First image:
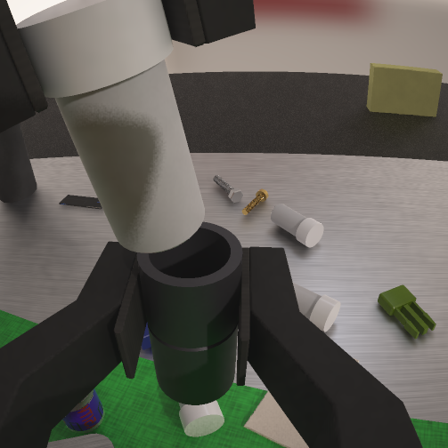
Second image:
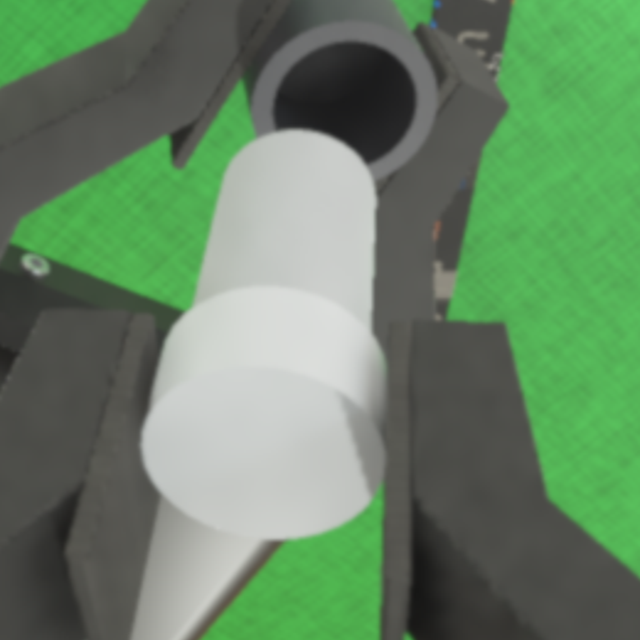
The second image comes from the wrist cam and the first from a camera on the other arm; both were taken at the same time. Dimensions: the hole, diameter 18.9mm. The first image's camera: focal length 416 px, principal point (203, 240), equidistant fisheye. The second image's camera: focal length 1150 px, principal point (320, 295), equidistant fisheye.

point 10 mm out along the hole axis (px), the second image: (360, 145)
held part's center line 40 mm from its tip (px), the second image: (267, 425)
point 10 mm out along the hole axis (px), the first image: (187, 214)
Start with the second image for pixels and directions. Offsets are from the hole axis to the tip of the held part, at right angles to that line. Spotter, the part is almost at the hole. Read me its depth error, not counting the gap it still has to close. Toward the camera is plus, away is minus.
-1.9 mm
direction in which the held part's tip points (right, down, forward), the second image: [0.06, -0.60, 0.79]
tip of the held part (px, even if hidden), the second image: (298, 193)
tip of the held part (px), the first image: (160, 223)
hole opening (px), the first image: (189, 250)
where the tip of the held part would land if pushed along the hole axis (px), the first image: (165, 272)
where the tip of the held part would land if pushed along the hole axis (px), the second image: (284, 141)
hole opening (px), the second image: (345, 107)
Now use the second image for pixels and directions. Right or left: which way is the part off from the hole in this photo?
It's off to the left.
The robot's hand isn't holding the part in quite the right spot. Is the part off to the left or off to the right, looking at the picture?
It's off to the left.
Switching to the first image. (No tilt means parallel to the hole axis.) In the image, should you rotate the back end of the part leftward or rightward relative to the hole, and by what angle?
Rightward, 11.4°
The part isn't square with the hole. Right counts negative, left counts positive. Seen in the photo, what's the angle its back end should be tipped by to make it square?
-11.4°
